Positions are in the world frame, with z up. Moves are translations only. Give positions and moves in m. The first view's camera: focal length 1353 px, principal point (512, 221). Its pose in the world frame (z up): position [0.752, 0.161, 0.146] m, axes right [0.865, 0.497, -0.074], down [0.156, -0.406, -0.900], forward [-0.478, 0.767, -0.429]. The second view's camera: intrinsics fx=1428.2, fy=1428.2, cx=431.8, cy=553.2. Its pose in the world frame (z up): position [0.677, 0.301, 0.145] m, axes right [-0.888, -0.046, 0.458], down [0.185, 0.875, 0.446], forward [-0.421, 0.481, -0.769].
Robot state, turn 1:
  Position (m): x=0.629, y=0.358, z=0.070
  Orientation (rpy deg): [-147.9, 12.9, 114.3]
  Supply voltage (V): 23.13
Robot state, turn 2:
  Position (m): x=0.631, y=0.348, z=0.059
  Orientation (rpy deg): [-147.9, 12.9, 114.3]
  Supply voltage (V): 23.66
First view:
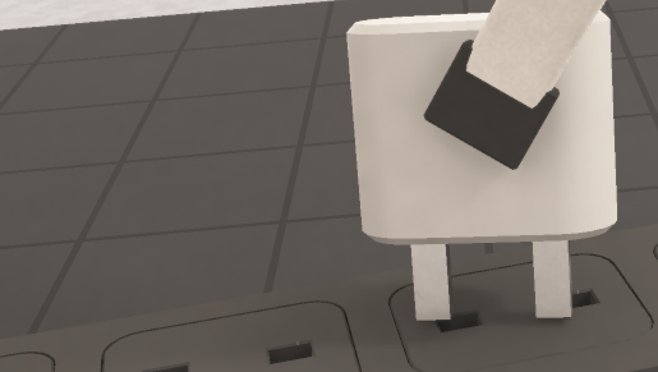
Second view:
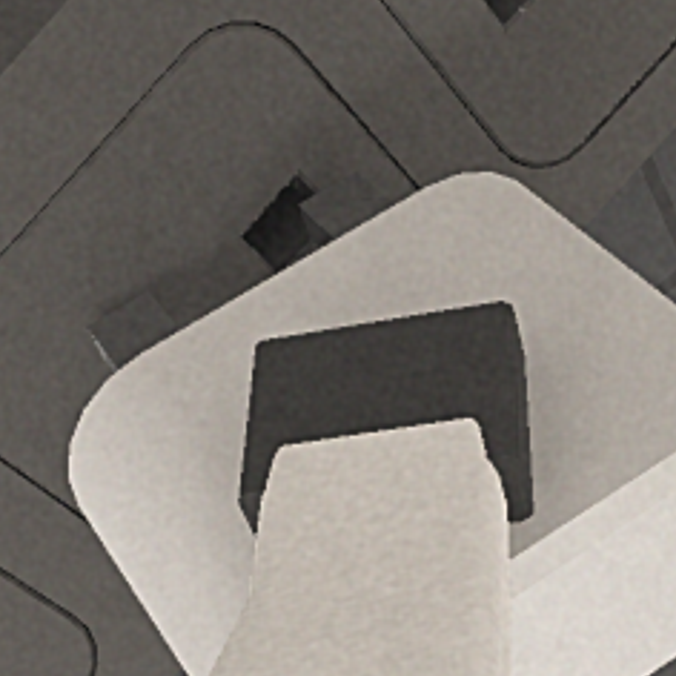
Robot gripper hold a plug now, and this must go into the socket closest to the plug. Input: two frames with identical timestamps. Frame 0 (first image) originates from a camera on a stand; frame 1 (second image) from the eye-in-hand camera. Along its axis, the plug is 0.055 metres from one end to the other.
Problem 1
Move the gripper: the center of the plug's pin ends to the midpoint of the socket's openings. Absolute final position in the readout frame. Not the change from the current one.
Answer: x=0.633, y=0.353, z=0.058

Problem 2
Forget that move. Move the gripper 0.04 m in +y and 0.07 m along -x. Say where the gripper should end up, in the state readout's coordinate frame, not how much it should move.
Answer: x=0.561, y=0.388, z=0.059

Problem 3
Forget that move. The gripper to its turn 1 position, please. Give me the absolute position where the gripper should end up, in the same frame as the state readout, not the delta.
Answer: x=0.629, y=0.358, z=0.070
